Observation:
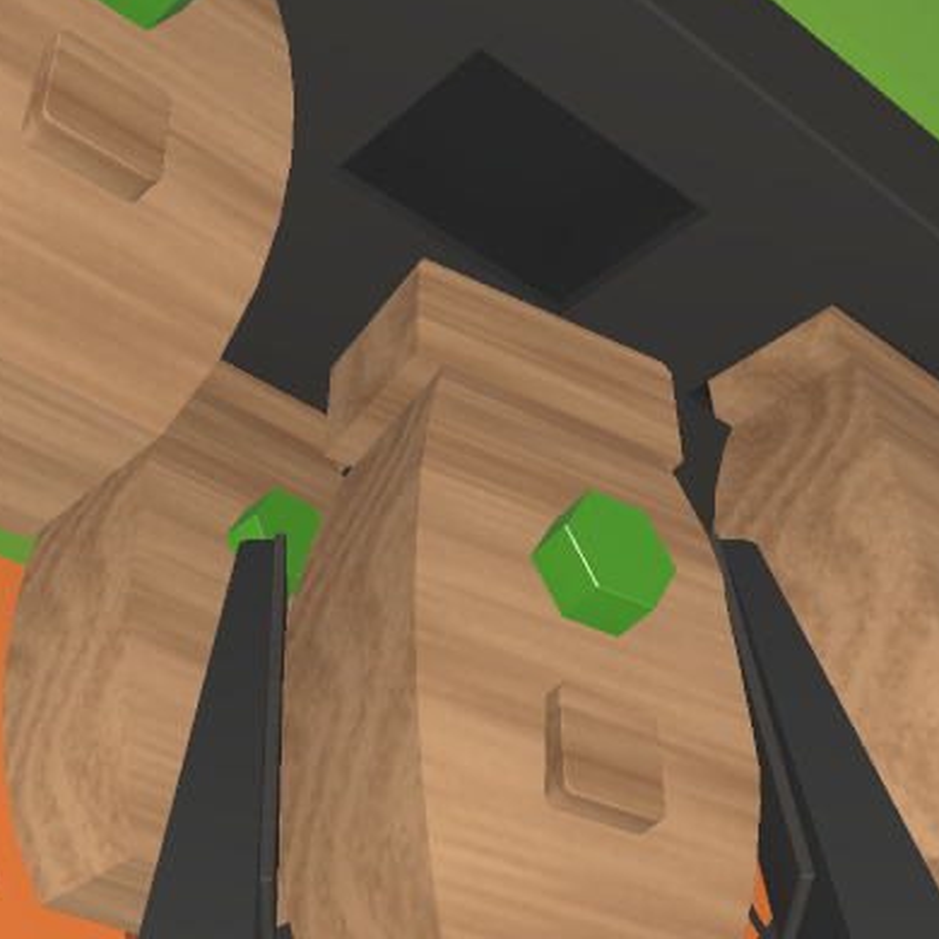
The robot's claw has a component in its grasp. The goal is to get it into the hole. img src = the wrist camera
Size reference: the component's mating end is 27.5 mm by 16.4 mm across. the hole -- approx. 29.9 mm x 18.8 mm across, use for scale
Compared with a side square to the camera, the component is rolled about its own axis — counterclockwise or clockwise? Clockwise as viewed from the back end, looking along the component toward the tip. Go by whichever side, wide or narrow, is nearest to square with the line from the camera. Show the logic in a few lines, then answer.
Across its tip, its midline runs from (380, 309) to (613, 407)
Square to the camera, that would run from (363, 362) to (638, 357)
So it's rolled about 34° clockwise
=> clockwise
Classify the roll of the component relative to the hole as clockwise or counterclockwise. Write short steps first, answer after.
Across its tip, its midline runs from (380, 309) to (613, 407)
Matched to the hole, that would run from (398, 293) to (594, 422)
So it's rolled about 12° counterclockwise
=> counterclockwise
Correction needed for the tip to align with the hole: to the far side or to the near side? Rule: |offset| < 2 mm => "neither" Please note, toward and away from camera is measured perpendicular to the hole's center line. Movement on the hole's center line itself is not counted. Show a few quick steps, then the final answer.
Tip at (499, 360), hole at (522, 192)
Gap along the axis ≈ 13.2 mm
Pushed straight in, it lands at (491, 259)
Its miss has a component of 62.9 px to the far side
Scale that way ≈ 7.08 px/mm
Offset = 62.9 / 7.08 = 8.9 mm
=> near side
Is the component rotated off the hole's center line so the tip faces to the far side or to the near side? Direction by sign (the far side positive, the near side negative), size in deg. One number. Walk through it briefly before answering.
If it were straight, the component would be seen about 50° from end-on
It's seen about 48° from end-on
Its back end leans 50 - 48 = 2° to the near side, so its tip points to the far side
=> 2
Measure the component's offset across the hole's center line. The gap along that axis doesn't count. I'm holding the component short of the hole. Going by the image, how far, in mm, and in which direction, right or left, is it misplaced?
3.6 mm, left
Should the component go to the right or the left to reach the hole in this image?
The right
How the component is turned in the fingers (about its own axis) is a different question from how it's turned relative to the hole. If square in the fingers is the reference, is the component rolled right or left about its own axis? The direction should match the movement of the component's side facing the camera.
right
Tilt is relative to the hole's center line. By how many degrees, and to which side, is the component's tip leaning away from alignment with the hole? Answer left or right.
2 degrees, right
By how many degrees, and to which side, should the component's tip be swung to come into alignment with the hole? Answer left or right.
2 degrees, left
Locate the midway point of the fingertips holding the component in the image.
(493, 568)
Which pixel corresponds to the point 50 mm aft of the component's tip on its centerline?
(513, 876)
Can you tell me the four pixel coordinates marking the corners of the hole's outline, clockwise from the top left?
(341, 172), (479, 56), (698, 212), (558, 309)
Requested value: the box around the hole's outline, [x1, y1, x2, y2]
[341, 56, 698, 309]
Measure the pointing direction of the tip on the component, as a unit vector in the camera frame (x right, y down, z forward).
[0.04, -0.69, 0.72]
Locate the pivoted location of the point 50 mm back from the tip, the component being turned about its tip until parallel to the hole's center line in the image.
(543, 889)
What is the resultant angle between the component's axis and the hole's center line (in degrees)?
4°
